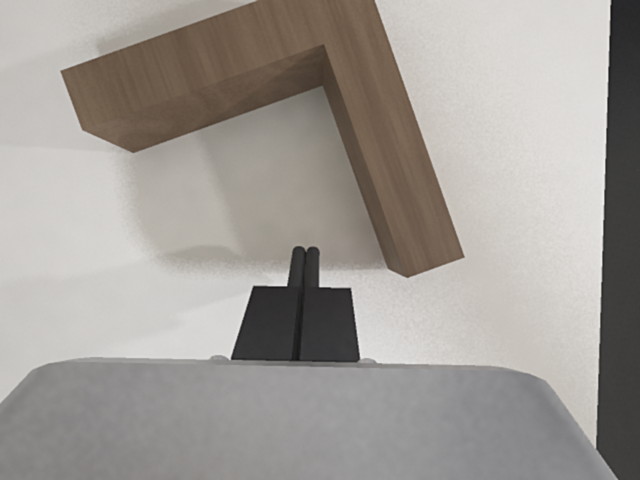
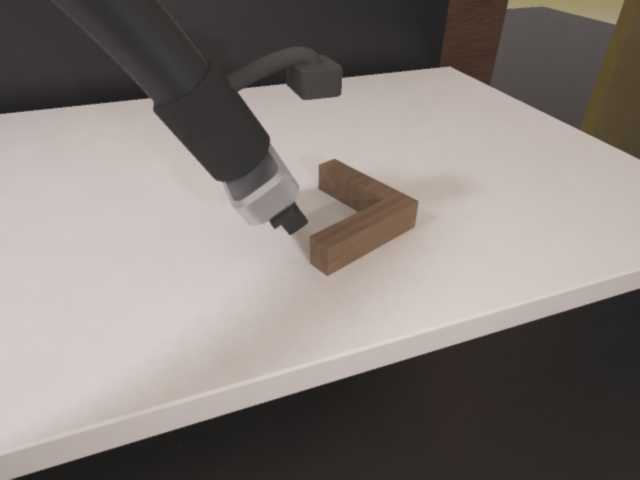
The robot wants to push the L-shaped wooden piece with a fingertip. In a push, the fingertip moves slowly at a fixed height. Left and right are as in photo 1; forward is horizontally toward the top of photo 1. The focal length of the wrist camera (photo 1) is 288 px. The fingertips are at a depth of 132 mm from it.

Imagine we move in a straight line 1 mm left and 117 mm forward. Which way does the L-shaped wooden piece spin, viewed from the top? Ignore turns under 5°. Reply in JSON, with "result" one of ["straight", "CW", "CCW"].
{"result": "straight"}

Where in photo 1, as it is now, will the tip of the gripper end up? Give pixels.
(303, 6)

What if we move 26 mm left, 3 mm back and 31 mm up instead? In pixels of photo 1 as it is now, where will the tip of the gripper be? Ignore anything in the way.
(229, 282)

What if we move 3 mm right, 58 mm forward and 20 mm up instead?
(313, 120)
